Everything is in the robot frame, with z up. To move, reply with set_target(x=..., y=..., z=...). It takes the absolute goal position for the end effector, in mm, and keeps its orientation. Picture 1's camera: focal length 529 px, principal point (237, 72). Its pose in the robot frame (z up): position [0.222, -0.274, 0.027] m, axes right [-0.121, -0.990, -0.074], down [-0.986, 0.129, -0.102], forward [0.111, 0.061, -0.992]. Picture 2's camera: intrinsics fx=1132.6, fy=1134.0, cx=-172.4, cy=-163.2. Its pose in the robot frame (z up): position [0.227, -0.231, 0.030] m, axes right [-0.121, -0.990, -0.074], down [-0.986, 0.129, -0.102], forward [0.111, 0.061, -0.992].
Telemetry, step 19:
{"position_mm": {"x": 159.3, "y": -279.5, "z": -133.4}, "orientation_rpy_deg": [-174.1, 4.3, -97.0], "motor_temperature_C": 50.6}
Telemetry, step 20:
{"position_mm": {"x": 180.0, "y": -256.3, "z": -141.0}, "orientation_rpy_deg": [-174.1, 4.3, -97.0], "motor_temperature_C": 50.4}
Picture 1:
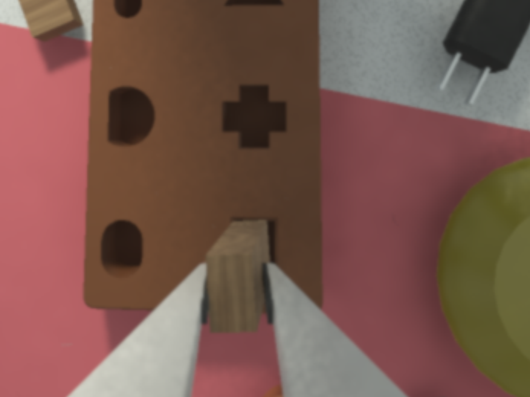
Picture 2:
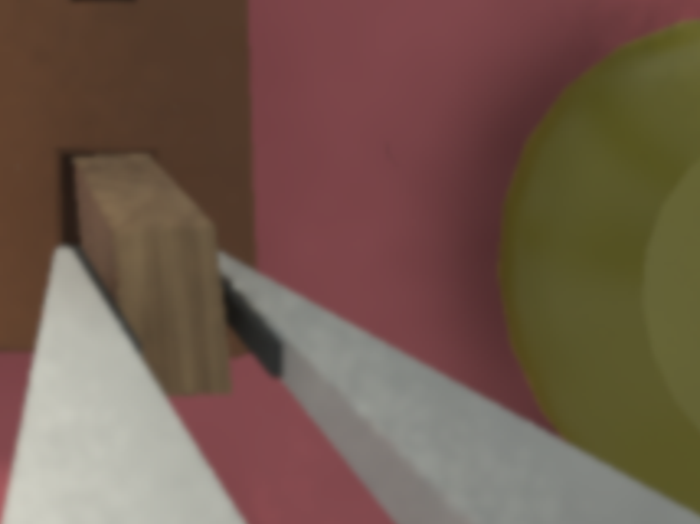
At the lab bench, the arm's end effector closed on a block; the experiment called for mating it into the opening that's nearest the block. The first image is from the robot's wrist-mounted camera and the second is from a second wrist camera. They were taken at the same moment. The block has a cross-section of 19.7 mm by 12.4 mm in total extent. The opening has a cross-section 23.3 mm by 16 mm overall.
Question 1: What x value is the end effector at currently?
180.0
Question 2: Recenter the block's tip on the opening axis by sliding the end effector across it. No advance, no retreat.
set_target(x=176.3, y=-256.2, z=-141.0)
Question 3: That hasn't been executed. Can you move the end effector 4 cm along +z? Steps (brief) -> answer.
Now at {"x": 180.0, "y": -256.3, "z": -141.0}
Move by {"x": 0.0, "y": 0.0, "z": 40.0}
x: 180.0 + 0.0 = 180.0
y: -256.3 + 0.0 = -256.3
z: -141.0 + 40.0 = -101.0
Final answer: set_target(x=180.0, y=-256.3, z=-101.0)
